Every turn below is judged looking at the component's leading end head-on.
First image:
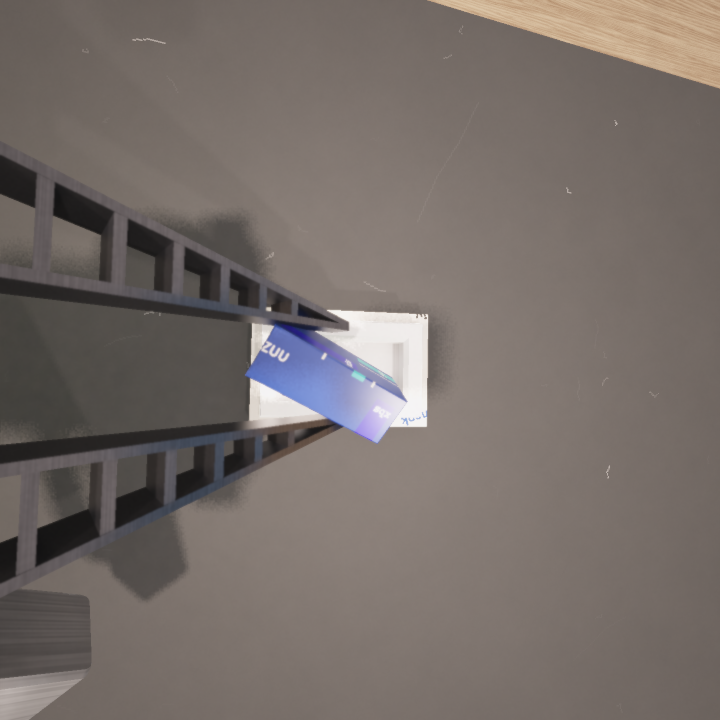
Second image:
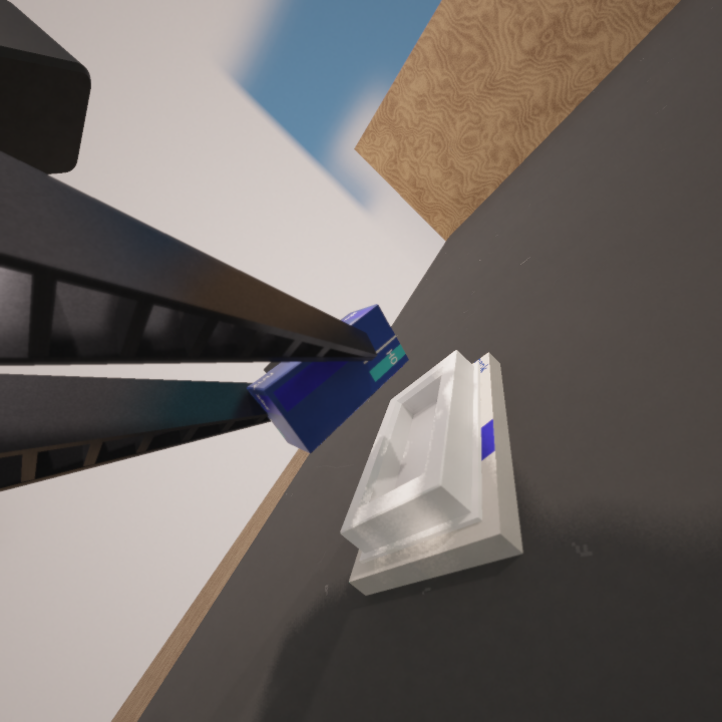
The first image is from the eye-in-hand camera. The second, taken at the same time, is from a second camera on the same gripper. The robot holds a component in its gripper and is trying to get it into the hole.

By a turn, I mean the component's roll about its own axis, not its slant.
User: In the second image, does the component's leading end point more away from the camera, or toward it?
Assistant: away

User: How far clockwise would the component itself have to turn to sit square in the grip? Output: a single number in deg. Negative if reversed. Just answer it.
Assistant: 30

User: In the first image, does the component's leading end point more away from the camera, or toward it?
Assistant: away
